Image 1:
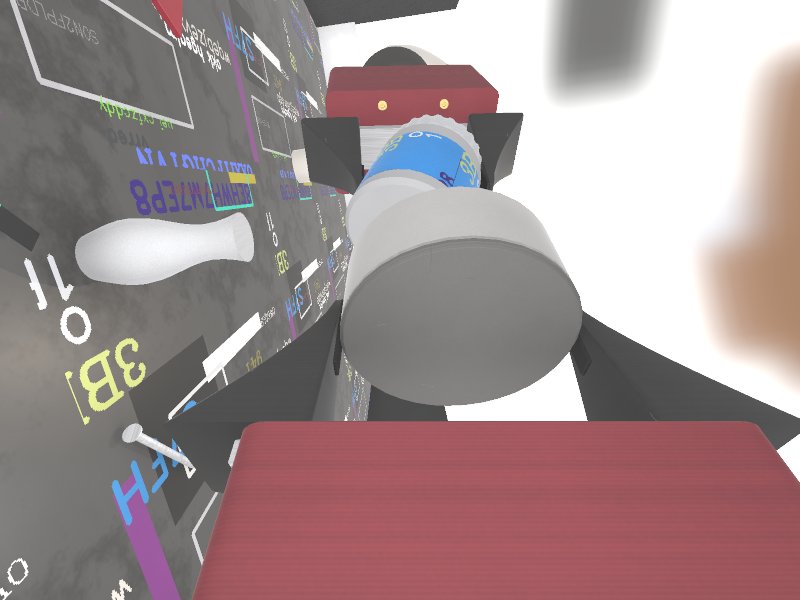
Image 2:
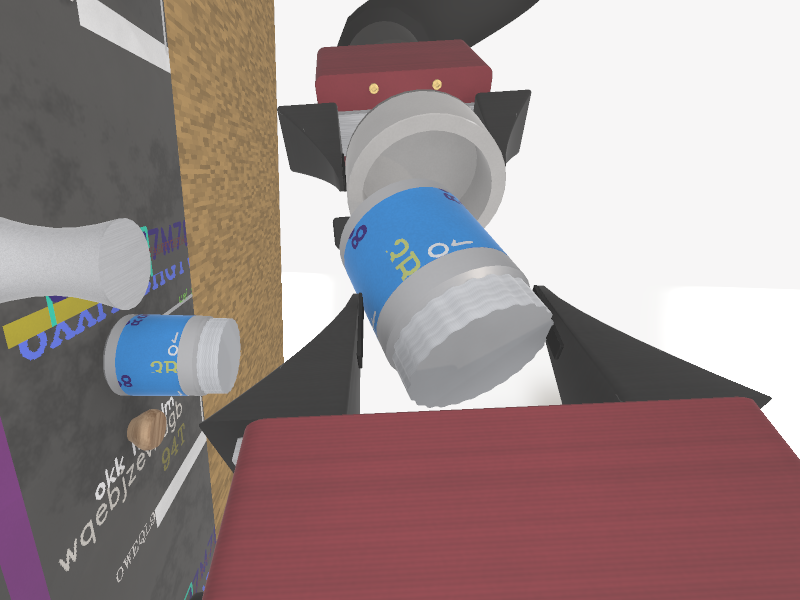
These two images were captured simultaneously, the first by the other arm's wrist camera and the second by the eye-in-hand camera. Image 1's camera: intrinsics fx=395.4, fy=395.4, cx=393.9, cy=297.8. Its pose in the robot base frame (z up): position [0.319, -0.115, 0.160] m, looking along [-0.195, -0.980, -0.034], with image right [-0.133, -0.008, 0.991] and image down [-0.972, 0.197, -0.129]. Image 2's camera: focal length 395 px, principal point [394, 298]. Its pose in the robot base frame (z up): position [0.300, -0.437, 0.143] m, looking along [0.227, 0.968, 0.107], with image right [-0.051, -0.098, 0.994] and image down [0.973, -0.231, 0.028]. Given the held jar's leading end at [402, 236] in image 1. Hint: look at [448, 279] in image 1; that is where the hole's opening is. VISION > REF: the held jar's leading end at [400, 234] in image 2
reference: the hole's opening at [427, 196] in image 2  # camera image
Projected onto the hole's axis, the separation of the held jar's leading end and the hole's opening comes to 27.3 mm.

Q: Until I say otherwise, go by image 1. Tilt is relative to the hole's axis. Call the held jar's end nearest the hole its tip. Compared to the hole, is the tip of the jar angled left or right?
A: Left.
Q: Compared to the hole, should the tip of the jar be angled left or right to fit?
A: Right.
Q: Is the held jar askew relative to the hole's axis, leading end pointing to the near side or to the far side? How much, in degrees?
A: 2° to the far side
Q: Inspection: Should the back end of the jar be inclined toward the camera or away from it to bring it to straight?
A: The back end should be inclined 2° away from the camera.
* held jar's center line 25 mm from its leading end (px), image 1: [416, 203]
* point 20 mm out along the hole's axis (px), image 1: [443, 246]
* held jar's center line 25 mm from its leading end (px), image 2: [426, 275]
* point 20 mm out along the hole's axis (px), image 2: [436, 221]
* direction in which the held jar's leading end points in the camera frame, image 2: [-0.38, -0.69, 0.61]
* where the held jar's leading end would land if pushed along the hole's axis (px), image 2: [392, 198]
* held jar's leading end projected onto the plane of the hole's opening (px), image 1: [404, 279]
